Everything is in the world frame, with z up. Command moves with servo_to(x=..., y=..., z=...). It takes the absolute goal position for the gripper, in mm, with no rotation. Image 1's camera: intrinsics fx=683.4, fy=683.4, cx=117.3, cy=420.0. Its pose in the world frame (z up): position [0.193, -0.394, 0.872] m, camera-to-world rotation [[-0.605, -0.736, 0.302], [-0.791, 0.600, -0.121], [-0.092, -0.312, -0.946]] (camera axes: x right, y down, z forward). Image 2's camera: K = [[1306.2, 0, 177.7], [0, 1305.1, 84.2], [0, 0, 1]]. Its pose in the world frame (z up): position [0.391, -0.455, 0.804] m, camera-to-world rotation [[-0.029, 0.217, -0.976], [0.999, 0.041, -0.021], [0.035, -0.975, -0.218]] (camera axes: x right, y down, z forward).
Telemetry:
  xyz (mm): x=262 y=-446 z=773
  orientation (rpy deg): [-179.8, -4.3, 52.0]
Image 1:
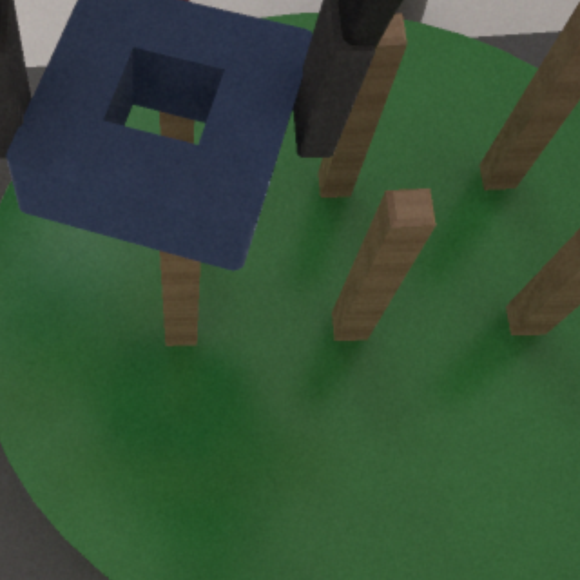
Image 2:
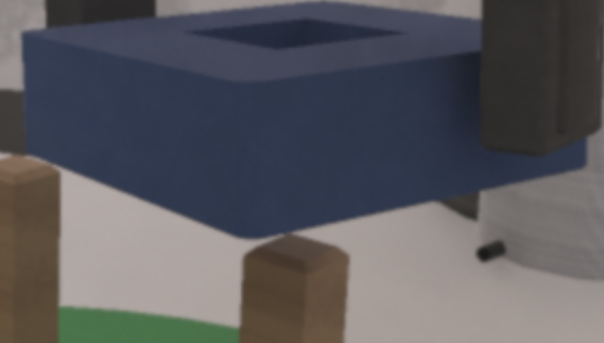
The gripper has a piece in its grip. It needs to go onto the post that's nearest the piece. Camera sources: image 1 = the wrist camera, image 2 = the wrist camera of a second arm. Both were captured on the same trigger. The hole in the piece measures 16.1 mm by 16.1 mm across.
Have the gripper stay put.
servo_to(x=262, y=-446, z=773)

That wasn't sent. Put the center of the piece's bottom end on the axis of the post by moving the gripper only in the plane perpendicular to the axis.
servo_to(x=255, y=-445, z=773)
